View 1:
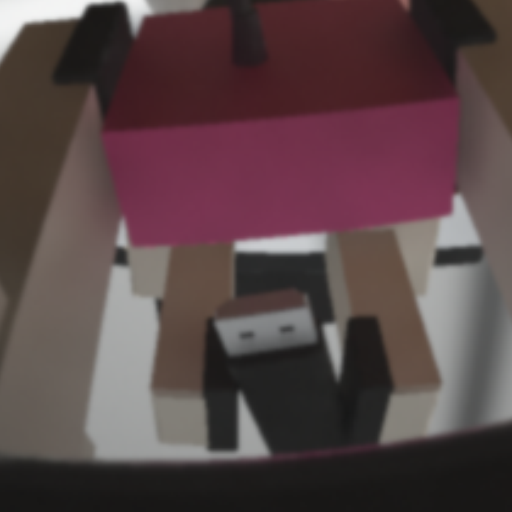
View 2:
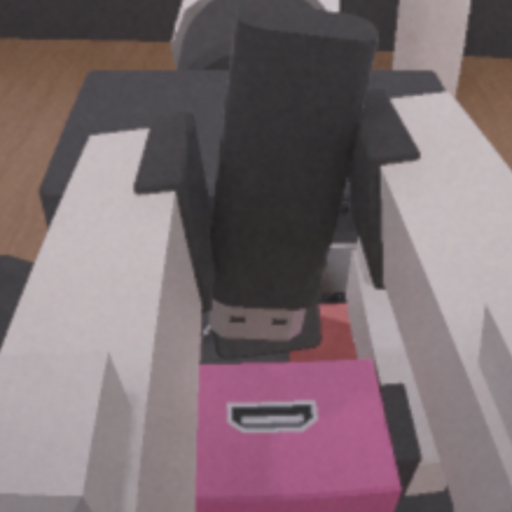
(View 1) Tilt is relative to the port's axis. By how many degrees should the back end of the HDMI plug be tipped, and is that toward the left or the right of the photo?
7°, toward the left.
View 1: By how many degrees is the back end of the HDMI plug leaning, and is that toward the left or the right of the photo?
7°, toward the right.
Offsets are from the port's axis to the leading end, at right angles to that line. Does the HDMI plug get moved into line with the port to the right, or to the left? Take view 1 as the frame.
right
